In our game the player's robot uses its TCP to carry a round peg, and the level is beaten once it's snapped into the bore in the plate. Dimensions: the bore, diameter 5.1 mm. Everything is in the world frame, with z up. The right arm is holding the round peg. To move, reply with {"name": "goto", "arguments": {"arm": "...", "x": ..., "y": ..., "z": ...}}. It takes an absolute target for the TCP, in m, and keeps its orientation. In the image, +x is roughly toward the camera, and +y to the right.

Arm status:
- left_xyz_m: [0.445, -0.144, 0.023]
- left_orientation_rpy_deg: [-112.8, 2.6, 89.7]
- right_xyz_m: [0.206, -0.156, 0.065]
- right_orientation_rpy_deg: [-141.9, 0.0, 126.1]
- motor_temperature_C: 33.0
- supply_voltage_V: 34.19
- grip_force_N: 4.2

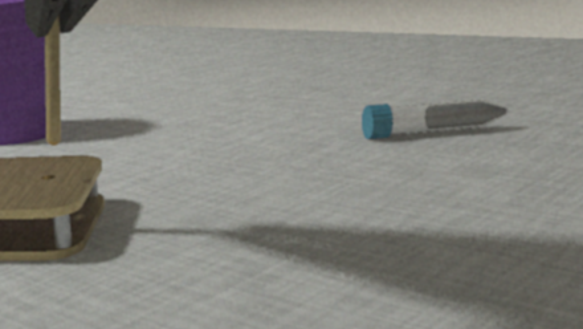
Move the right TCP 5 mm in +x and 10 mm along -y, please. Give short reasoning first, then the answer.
Now at [0.206, -0.156, 0.065]
Move by [0.005, -0.010, 0.000]
x: 0.206 + 0.005 = 0.211
y: -0.156 - 0.010 = -0.166
z: 0.065 + 0.000 = 0.065
Answer: {"name": "goto", "arguments": {"arm": "right", "x": 0.211, "y": -0.166, "z": 0.065}}
